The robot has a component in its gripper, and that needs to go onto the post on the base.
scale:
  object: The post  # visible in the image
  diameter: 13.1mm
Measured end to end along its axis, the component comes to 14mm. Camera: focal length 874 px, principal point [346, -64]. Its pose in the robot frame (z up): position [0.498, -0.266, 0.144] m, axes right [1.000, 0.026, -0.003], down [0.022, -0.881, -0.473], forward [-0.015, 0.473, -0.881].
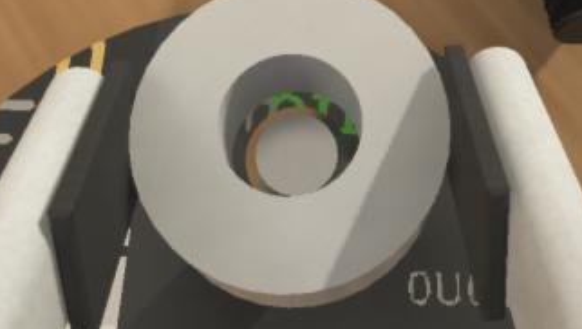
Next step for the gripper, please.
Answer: It's lined up and straight, so guide it straight on.
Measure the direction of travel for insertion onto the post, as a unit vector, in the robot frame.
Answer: [0.00, 0.00, -1.00]
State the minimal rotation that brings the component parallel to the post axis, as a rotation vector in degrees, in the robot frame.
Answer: [0, 0, 0]
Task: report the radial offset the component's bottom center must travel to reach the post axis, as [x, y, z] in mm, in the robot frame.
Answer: [0.0, 0.0, 0.0]
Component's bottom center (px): [296, 153]
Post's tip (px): [296, 154]
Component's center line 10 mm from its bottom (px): [291, 131]
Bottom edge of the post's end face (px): [295, 196]
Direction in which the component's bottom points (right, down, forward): [0.00, 0.47, 0.88]
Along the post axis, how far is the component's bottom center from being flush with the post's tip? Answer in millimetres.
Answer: Hard to tell when looking along the axis: probably 0 to 10 mm. A look from the side would help.
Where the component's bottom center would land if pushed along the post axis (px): [296, 154]
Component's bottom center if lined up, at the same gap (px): [296, 153]
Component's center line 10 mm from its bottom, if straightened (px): [291, 131]
